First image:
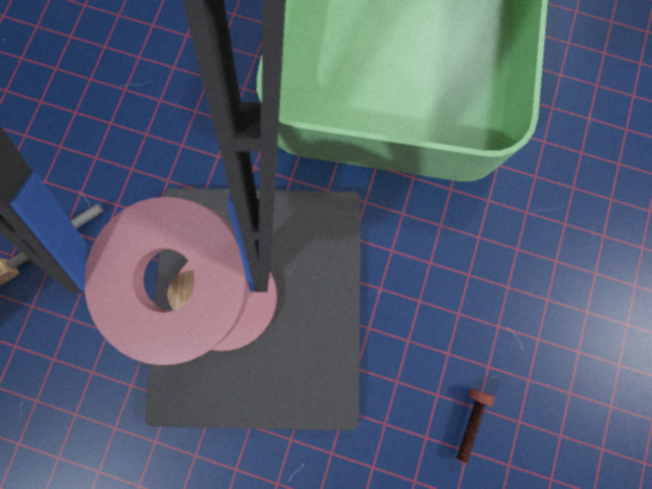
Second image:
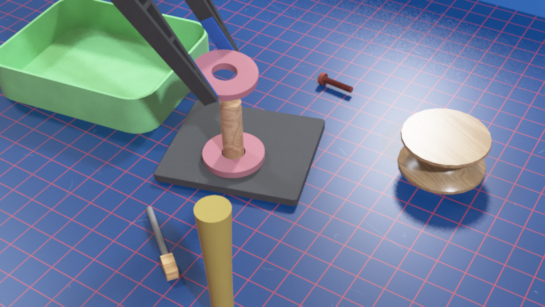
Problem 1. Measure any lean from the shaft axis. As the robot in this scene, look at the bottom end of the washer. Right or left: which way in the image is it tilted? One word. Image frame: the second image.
left
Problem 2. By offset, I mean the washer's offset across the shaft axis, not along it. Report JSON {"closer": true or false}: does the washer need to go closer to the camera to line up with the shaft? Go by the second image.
{"closer": true}
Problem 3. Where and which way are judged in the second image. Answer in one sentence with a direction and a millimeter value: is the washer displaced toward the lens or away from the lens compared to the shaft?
It is displaced 2 mm away from the lens.
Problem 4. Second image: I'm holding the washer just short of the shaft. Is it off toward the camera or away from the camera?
It's off away from the camera.
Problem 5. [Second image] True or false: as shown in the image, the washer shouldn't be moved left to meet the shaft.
True
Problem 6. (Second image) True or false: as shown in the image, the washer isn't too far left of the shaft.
False
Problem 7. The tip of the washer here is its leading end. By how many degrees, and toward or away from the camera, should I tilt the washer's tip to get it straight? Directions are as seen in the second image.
7 degrees, toward the camera.
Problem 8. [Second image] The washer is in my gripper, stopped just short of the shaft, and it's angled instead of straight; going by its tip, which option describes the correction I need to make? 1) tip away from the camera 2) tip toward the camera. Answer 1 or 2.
2
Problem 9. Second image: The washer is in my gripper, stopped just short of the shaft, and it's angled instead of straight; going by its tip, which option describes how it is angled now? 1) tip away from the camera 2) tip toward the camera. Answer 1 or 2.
1
